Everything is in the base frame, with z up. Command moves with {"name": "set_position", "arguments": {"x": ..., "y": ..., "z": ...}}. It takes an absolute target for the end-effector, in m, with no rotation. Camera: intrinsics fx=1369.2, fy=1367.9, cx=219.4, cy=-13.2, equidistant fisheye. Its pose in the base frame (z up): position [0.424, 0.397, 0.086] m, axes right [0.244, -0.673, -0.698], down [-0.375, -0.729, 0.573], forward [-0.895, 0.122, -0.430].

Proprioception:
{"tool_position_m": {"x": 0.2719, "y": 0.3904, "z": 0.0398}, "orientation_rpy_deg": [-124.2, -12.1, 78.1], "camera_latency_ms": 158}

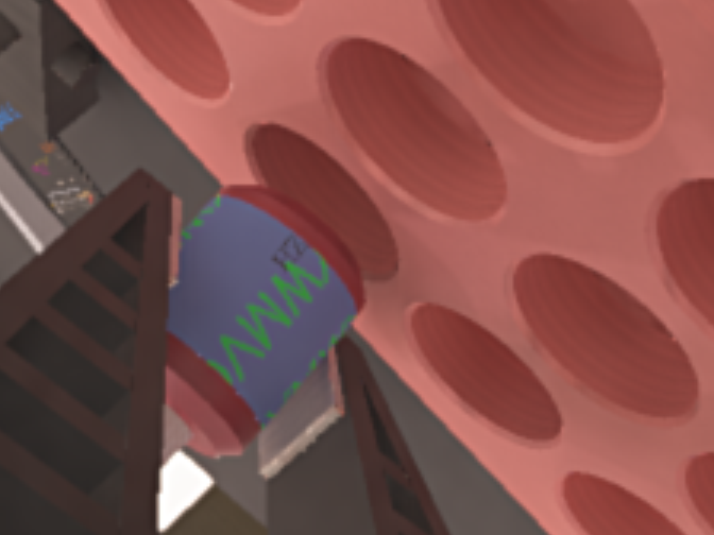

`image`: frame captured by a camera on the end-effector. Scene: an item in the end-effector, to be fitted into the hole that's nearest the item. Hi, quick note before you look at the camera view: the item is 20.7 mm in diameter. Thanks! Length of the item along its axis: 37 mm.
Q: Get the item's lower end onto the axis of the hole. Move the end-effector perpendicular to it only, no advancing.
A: {"name": "set_position", "arguments": {"x": 0.2736, "y": 0.3919, "z": 0.0398}}
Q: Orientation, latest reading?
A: [-124.2, -12.1, 78.1]
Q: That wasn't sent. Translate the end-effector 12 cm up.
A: {"name": "set_position", "arguments": {"x": 0.2719, "y": 0.3904, "z": 0.1598}}
